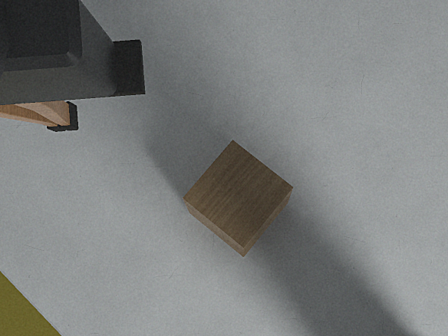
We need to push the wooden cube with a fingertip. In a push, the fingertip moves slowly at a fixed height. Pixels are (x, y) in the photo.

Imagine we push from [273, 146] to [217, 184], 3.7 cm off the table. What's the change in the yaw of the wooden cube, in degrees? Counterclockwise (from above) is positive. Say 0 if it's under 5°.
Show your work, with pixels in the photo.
In the photo, it goes mostly left.
The center of mass is at [238, 200].
The push's line passes above the center of mass.
Pushing left, above the center of mass, turns it counterclockwise.
Answer: 42
